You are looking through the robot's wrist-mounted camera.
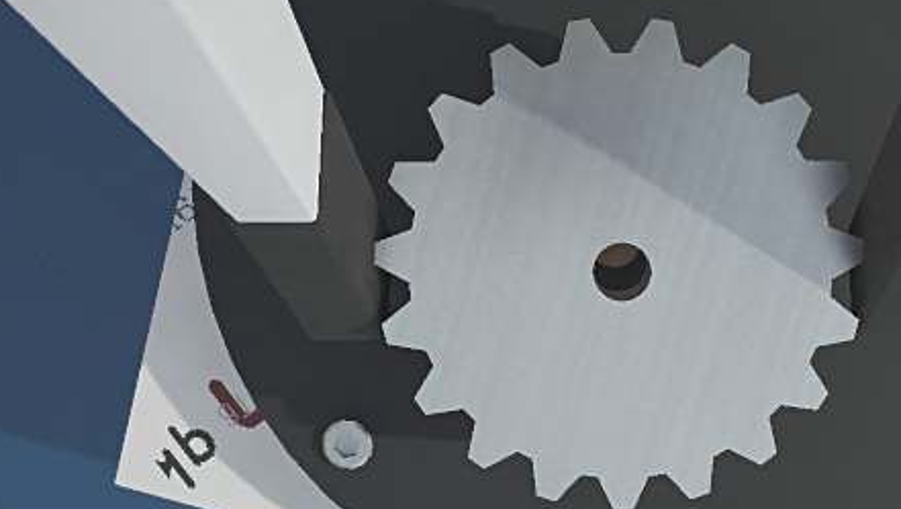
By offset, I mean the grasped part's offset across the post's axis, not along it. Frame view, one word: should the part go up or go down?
up
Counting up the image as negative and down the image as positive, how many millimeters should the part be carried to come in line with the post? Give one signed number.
-2.6 mm
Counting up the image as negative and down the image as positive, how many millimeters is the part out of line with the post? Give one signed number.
+2.6 mm
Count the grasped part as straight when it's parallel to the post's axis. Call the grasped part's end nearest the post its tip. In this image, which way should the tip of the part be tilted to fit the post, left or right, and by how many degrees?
Right, 2 degrees
